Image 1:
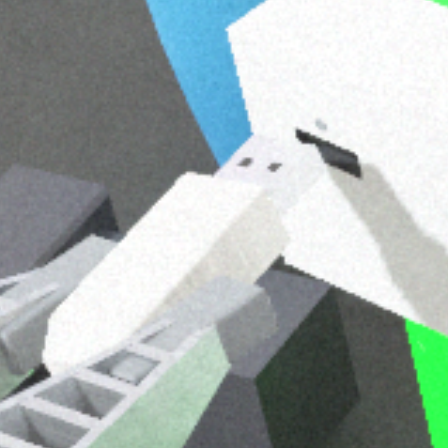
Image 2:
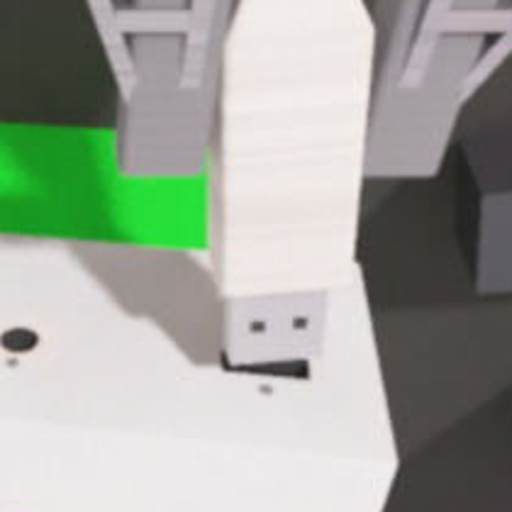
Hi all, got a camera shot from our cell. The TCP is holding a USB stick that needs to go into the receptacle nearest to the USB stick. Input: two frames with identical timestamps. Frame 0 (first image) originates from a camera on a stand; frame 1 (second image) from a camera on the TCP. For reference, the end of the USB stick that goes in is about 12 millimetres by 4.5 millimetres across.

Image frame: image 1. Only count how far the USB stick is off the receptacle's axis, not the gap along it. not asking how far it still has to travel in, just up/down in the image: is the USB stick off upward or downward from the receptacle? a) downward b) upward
b

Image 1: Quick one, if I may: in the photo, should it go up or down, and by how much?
Down, 3.4 mm

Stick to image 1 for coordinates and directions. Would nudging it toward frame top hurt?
Yes

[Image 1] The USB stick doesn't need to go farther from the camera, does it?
Yes, it does.

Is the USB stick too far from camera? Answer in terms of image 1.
No

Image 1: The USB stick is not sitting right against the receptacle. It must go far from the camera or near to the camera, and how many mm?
Far from the camera, by 3.3 mm.

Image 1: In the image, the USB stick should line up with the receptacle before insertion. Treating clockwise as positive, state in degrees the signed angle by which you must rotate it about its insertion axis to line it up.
+10.5°

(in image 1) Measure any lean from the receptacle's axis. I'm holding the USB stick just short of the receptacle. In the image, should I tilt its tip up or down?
Down

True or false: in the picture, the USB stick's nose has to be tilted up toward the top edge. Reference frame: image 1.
False
